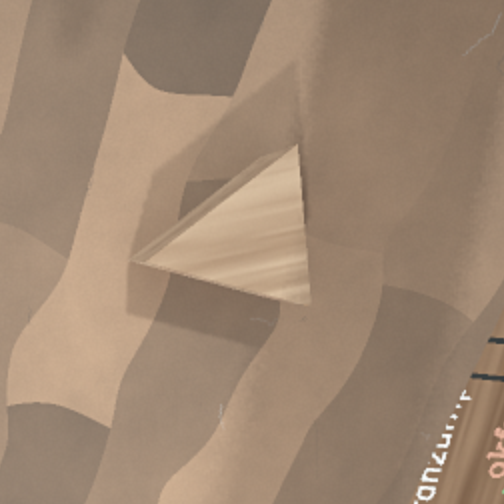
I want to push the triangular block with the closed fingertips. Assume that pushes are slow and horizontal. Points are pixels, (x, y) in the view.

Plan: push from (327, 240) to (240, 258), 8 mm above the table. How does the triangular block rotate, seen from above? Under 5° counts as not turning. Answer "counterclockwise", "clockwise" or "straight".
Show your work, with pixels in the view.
In the view, it goes mostly left.
The center of mass is at (234, 240). Projected to the push's height, it's at (228, 240).
The push's line passes below the center of mass.
Pushing left, below the center of mass, turns it clockwise.
Answer: clockwise
